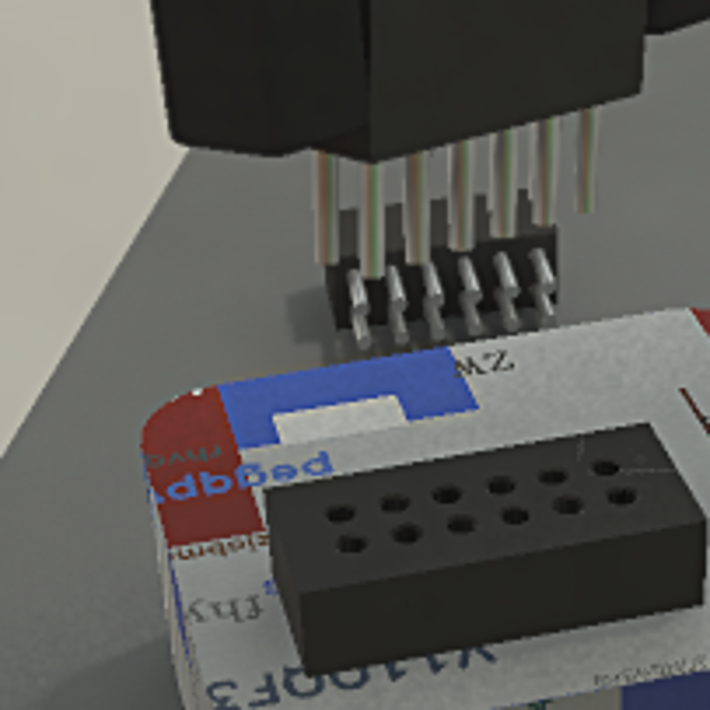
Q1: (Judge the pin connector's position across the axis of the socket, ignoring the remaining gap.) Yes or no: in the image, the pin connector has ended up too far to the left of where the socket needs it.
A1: Yes
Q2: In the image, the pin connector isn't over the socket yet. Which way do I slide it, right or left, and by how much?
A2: Right, 1.1 mm
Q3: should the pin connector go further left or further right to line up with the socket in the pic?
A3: further right
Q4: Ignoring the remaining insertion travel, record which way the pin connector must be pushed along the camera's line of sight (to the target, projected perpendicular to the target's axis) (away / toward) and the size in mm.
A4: Away, 2.4 mm
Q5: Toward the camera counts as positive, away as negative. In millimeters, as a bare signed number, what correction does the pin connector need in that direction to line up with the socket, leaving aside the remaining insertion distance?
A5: -2.4
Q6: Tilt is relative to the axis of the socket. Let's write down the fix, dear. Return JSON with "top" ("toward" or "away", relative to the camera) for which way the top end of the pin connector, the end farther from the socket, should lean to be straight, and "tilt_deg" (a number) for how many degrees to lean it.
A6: {"top": "toward", "tilt_deg": 11}
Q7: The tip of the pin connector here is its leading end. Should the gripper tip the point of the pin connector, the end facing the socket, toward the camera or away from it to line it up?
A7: Away from it
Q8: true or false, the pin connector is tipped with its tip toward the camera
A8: true
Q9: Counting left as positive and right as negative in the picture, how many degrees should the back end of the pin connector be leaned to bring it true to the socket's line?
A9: 3°
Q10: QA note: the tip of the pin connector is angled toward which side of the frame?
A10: Left
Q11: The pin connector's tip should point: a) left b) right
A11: b
